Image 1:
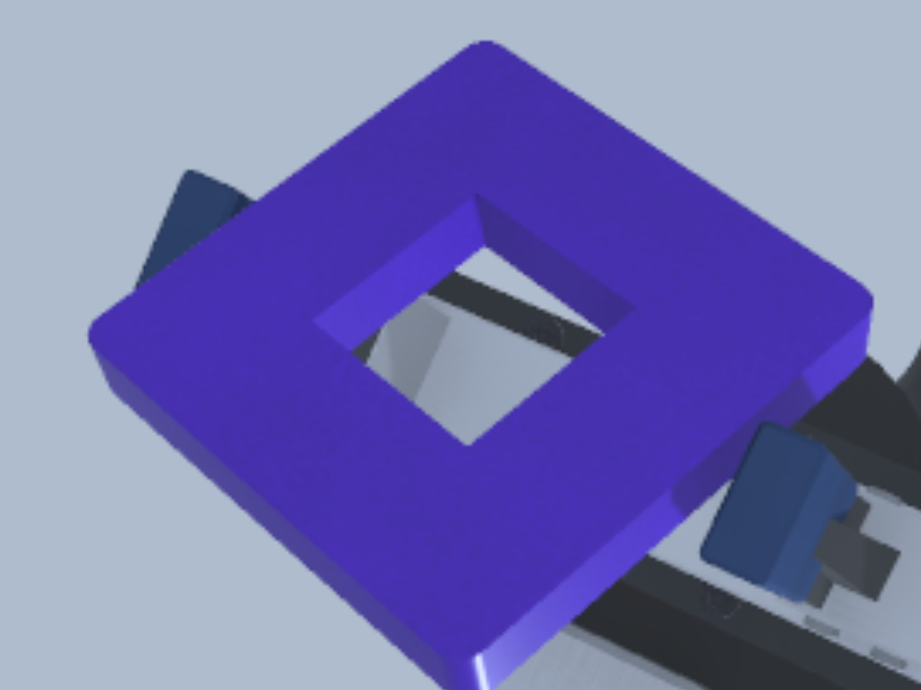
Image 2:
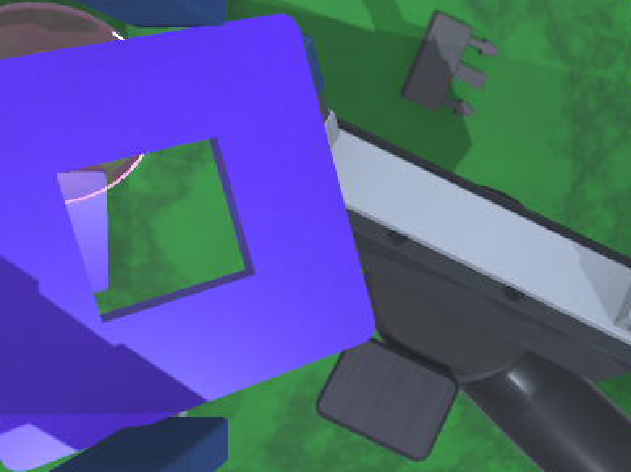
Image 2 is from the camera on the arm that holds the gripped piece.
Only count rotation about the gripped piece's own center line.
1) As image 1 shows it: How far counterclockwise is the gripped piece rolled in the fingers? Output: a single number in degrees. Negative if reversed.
-15
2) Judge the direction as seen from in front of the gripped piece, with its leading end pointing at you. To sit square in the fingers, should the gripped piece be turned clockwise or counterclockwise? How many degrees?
counterclockwise, 15°
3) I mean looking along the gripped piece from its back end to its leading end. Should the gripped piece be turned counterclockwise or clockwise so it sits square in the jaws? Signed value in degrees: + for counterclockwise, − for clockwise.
-15
